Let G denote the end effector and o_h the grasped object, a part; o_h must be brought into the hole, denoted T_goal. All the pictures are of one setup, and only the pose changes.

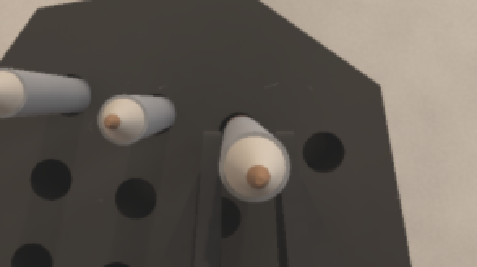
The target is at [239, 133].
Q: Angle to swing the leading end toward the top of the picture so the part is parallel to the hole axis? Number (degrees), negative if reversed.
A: -0.1

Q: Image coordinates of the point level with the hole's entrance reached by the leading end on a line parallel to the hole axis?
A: [241, 132]

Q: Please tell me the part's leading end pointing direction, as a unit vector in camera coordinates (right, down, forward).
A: [0.00, 0.00, 1.00]

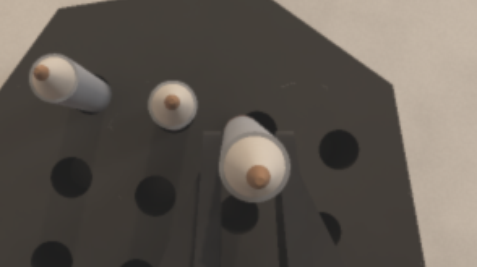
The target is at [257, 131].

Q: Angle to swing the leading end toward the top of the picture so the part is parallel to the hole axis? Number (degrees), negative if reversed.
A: -2.1

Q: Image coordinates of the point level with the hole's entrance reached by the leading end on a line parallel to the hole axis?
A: [239, 133]

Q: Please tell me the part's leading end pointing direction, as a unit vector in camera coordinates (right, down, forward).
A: [0.00, 0.00, 1.00]

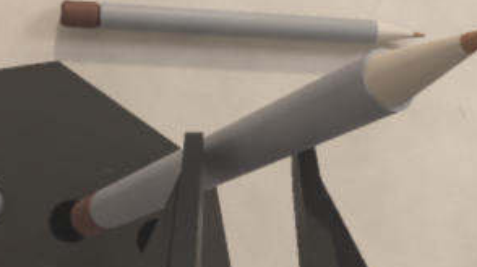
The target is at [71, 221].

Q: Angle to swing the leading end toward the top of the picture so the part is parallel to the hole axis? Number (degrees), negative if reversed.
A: +10.2

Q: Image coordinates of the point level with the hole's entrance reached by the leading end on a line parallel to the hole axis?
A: [84, 217]

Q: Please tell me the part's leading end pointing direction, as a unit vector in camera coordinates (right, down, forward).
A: [-0.50, 0.28, 0.82]

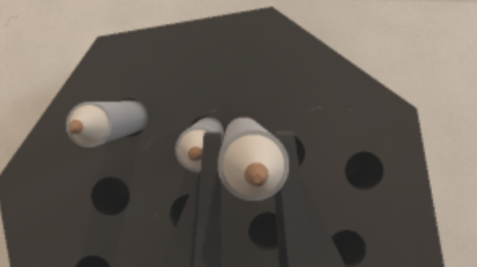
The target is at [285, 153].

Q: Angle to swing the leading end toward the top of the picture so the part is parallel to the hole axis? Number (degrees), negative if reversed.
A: +0.3

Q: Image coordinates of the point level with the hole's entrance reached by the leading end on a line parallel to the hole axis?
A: [241, 131]

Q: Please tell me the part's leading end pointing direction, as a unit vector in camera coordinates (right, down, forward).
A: [0.00, 0.01, 1.00]

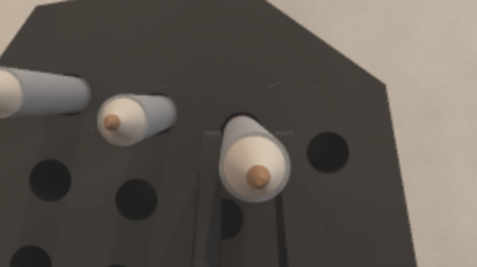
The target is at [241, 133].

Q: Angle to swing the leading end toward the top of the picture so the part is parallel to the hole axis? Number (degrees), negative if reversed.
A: 0.0

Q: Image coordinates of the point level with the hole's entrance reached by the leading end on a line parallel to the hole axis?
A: [241, 133]

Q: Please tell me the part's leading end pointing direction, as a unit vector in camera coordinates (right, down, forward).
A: [0.00, 0.00, 1.00]

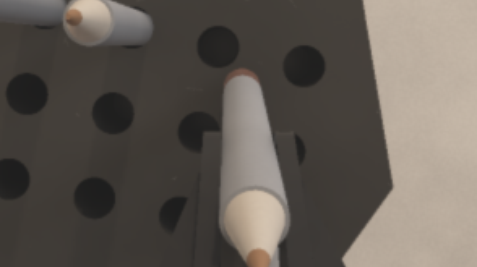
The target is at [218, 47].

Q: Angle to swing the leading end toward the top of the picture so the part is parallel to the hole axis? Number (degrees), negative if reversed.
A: -6.2

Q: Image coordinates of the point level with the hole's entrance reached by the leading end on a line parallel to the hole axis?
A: [241, 85]

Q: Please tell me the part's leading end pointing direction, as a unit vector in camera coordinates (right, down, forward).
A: [0.00, -0.17, 0.99]

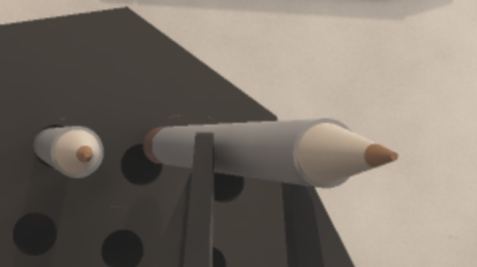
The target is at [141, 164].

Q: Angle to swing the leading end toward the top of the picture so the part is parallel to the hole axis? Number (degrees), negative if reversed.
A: +0.3

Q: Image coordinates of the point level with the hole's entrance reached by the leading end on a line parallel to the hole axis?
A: [155, 145]

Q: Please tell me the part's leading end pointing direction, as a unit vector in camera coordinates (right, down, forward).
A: [-0.27, 0.04, 0.96]
